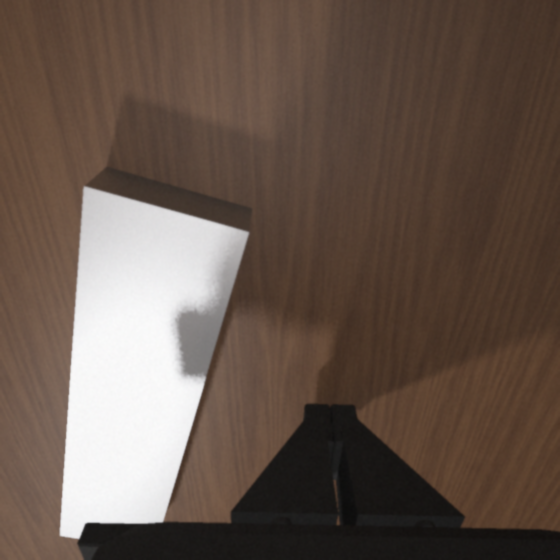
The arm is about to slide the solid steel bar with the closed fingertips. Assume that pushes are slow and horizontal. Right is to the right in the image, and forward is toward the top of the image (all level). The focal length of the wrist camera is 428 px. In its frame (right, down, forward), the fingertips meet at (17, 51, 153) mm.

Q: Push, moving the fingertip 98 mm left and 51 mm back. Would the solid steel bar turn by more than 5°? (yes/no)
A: yes

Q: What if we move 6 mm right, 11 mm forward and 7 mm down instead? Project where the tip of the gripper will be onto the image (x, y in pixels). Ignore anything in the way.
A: (344, 387)
